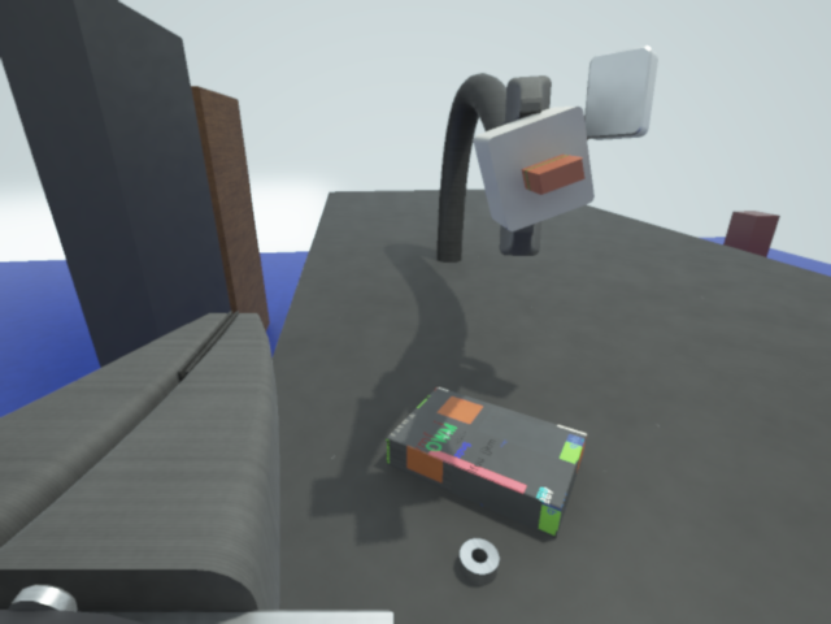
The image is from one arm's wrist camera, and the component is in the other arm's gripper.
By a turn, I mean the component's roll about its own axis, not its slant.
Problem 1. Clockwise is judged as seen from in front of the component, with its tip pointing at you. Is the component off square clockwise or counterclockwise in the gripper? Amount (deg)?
counterclockwise, 19°

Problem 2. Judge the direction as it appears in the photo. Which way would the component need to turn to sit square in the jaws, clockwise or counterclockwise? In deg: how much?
clockwise, 19°
